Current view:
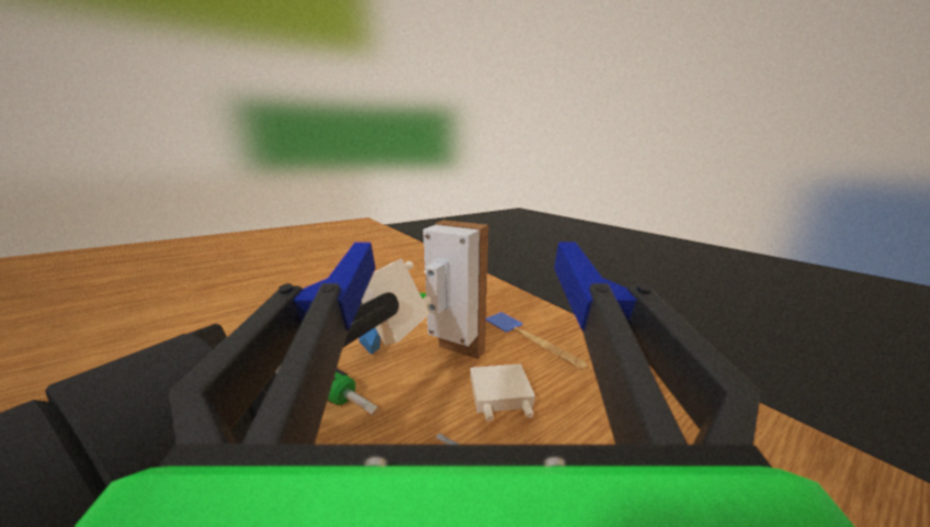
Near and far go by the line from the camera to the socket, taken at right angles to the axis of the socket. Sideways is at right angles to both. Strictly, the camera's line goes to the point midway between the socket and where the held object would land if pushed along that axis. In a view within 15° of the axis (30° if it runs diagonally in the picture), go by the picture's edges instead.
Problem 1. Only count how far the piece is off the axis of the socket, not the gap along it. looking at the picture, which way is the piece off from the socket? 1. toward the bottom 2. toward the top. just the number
2
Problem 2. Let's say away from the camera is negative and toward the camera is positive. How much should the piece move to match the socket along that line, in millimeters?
-8.9 mm
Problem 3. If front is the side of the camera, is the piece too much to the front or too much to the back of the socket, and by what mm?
Too much to the front, 8.9 mm.
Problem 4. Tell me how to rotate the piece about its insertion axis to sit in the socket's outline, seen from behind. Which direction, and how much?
Clockwise, 28 degrees
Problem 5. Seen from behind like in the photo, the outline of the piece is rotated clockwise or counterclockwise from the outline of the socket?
counterclockwise
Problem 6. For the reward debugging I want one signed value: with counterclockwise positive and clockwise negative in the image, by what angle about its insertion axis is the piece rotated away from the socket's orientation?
28°
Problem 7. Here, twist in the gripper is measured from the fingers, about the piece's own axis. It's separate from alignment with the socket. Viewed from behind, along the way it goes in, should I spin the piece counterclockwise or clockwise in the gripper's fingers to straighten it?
clockwise
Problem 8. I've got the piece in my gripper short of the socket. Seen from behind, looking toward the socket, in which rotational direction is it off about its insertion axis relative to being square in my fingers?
Counter-clockwise
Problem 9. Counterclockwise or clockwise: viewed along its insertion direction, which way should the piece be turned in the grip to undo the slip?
It should be turned clockwise in the grip.
